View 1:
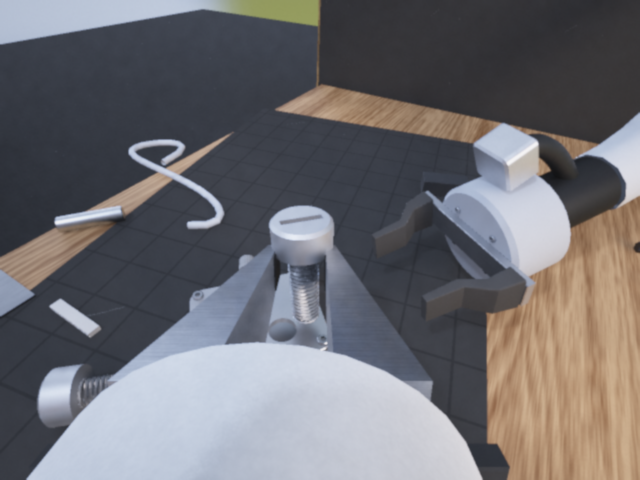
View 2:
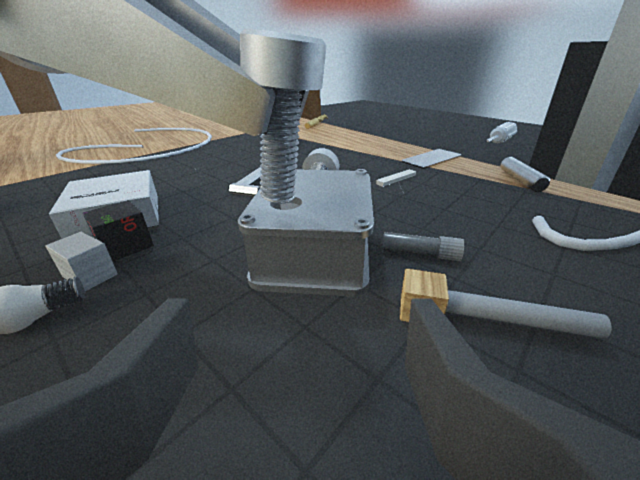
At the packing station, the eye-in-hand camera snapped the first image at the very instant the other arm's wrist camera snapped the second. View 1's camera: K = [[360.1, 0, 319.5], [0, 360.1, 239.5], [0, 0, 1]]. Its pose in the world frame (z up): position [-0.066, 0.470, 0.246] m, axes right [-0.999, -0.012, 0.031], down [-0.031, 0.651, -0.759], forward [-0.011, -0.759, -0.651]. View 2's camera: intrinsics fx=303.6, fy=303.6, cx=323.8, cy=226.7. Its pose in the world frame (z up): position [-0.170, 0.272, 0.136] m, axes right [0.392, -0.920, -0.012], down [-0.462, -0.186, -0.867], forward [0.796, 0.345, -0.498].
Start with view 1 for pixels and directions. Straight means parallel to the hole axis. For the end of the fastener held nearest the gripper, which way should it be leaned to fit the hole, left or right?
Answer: right
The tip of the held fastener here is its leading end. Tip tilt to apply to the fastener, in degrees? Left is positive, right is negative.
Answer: +2°
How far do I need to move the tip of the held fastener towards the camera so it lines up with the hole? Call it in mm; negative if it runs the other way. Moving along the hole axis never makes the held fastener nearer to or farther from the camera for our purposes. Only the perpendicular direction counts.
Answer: +3
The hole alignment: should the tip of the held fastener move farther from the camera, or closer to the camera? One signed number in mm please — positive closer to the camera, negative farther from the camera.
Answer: +3
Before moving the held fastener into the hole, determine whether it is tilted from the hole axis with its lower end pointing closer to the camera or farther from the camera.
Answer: closer
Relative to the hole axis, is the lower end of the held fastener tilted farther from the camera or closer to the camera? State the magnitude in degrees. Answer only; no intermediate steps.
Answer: closer, 7 degrees
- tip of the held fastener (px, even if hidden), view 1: (305, 314)
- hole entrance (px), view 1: (282, 329)
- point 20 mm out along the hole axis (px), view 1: (281, 307)
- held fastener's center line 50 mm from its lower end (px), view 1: (302, 241)
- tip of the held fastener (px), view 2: (277, 195)
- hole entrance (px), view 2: (286, 202)
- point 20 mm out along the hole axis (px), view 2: (283, 164)
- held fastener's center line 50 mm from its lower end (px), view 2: (282, 73)
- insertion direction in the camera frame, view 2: [0.01, 0.87, 0.50]
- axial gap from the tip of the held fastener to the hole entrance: 10 mm
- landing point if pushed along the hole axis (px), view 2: (279, 215)
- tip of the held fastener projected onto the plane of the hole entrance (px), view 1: (305, 324)
